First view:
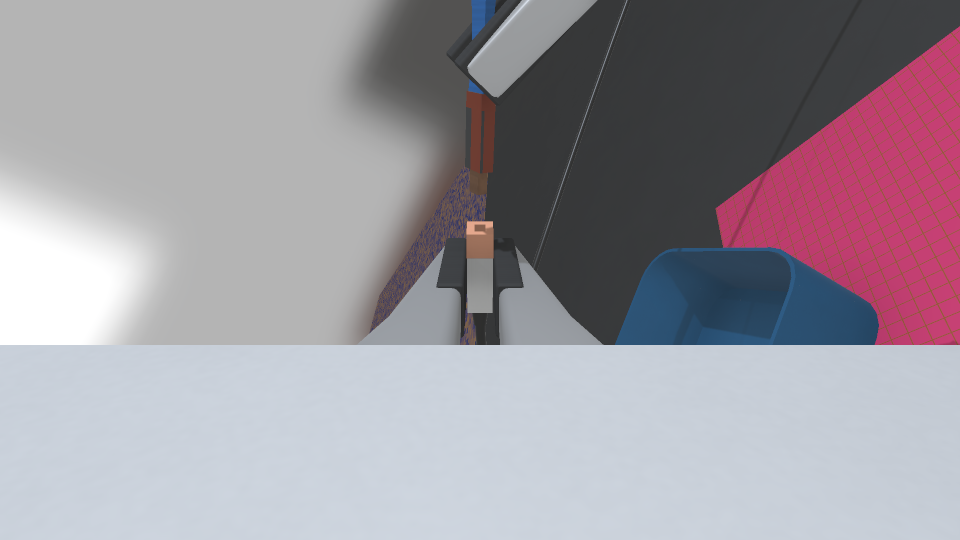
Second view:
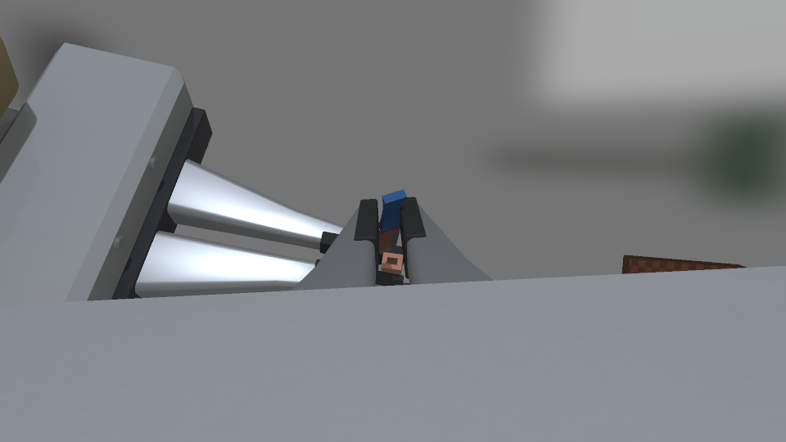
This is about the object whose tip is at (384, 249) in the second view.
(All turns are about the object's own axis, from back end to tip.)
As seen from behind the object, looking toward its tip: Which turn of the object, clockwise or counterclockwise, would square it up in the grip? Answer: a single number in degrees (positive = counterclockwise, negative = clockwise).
-19
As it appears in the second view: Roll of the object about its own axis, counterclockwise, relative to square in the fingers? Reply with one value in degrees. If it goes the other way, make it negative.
19
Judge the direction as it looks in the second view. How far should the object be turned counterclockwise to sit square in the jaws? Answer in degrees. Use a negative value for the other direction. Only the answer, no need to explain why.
-19
